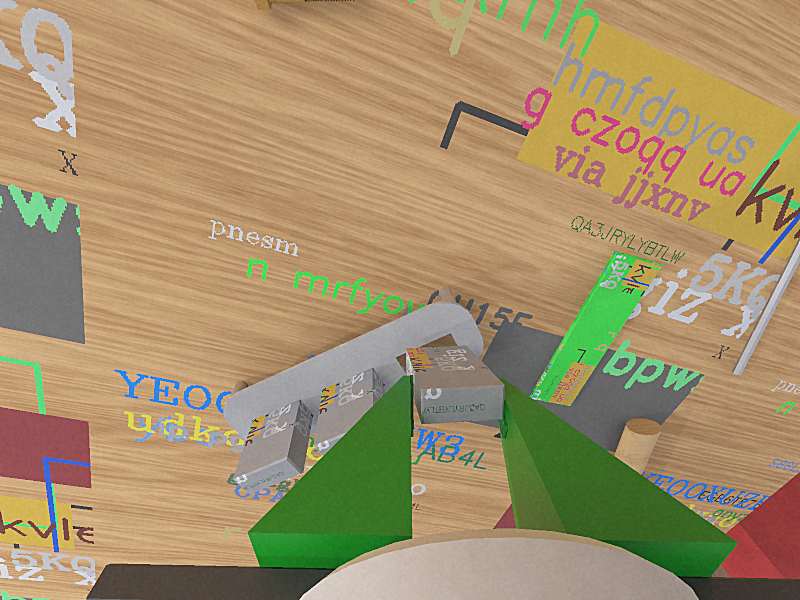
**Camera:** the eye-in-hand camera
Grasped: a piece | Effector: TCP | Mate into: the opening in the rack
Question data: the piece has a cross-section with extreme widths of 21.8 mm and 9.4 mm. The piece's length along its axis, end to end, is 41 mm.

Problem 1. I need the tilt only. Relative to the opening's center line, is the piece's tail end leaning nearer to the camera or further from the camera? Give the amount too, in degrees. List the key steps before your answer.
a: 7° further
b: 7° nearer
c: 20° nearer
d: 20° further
If it were straight, the piece would be seen about 39° from end-on
It's seen about 19° from end-on
Its tail end leans 39 - 19 = 20° nearer to the camera, so its tip points further from the camera
Final answer: c
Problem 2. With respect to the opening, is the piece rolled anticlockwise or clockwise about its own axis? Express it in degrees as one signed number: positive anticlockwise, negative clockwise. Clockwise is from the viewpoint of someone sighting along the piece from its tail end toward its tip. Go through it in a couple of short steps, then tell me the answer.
Across its tip, its midline runs from [407, 360] to [464, 357]
Matched to the opening, that would run from [410, 372] to [461, 345]
So it's rolled about 26° clockwise
Final answer: -26
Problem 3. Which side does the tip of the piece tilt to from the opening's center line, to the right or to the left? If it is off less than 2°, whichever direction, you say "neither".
left
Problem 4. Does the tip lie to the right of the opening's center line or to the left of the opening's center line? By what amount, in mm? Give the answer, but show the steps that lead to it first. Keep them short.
Tip at [436, 359], opening at [428, 355]
Gap along the axis ≈ 4.1 mm
Pushed straight in, it lands at [434, 352]
Its miss has a component of 6.4 px to the right
Scale that way ≈ 2.7 px/mm
Offset = 6.4 / 2.7 = 2.4 mm
Final answer: 2.4 mm right
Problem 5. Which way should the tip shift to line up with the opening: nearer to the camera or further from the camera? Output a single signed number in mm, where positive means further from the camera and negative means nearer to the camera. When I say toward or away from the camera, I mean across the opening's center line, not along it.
+0.7
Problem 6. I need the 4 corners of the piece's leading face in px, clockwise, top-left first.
[407, 349], [464, 346], [464, 368], [407, 371]
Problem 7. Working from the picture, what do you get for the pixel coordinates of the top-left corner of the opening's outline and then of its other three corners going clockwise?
[395, 357], [450, 333], [461, 352], [407, 375]
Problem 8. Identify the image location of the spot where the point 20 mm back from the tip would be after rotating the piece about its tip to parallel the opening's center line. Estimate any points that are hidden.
[445, 398]
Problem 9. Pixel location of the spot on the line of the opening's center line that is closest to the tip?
[429, 361]
